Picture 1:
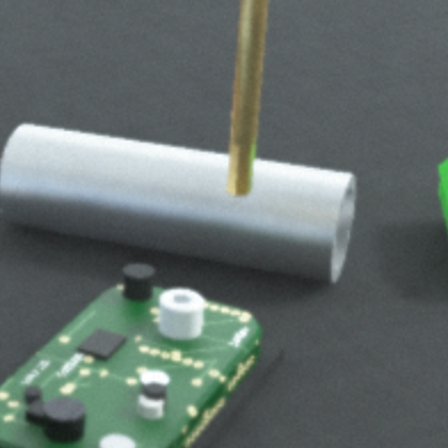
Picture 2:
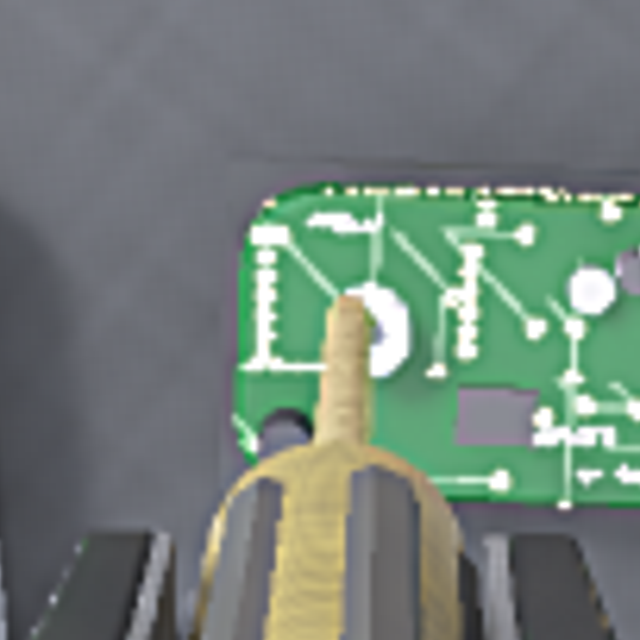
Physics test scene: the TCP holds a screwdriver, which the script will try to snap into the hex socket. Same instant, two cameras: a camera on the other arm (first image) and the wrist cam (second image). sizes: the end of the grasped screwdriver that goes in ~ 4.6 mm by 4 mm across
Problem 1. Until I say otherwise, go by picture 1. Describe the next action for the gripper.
Move the screwdriver 9.2 mm left and 1.4 mm away from the camera. Then push it straight in.
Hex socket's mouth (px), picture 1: (181, 299)
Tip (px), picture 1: (239, 192)
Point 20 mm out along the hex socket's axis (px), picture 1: (187, 204)
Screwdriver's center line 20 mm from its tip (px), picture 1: (247, 89)
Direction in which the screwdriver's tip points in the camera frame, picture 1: [0.02, 0.90, 0.43]
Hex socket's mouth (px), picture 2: (369, 339)
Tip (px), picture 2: (351, 313)
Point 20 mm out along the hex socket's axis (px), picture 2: (367, 393)
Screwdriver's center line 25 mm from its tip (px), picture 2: (346, 387)
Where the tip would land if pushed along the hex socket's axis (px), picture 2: (354, 255)
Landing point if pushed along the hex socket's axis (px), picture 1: (229, 306)
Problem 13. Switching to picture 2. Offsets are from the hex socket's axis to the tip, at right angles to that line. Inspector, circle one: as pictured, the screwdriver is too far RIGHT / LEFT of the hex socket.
Left
